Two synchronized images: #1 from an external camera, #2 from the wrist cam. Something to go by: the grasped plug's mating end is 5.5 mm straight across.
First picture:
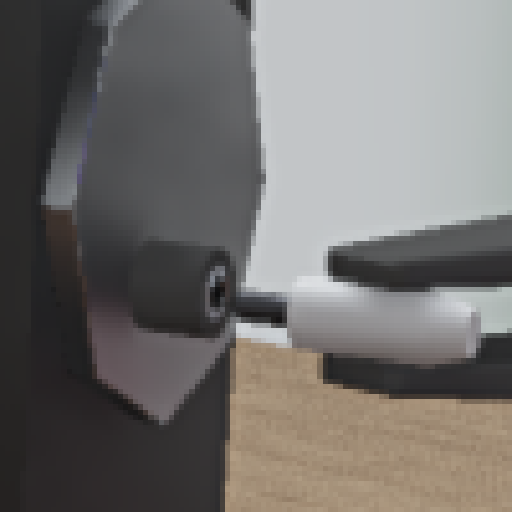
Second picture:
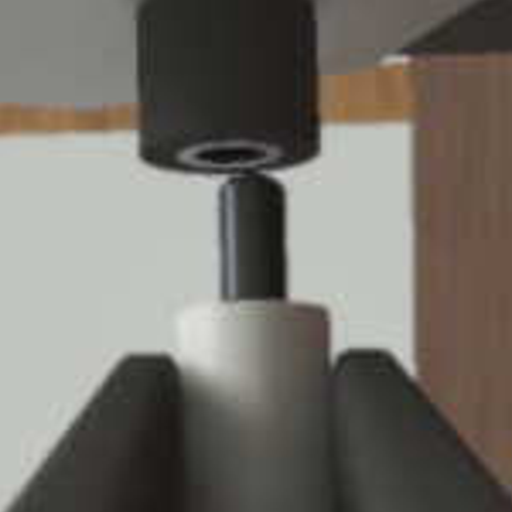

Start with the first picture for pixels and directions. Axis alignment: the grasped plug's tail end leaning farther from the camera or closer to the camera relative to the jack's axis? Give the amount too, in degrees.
farther, 1°
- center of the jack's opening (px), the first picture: [216, 293]
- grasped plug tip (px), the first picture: [236, 304]
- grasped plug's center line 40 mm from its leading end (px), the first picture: [470, 333]
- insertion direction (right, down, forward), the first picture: [-0.97, -0.15, 0.21]
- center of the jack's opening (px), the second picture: [230, 154]
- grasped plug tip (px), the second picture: [251, 179]
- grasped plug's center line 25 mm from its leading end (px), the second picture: [258, 487]
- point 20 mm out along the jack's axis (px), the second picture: [237, 395]
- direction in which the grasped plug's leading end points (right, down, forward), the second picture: [-0.02, -0.99, 0.13]
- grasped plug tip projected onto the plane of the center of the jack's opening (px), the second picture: [250, 147]
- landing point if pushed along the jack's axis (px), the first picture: [221, 302]
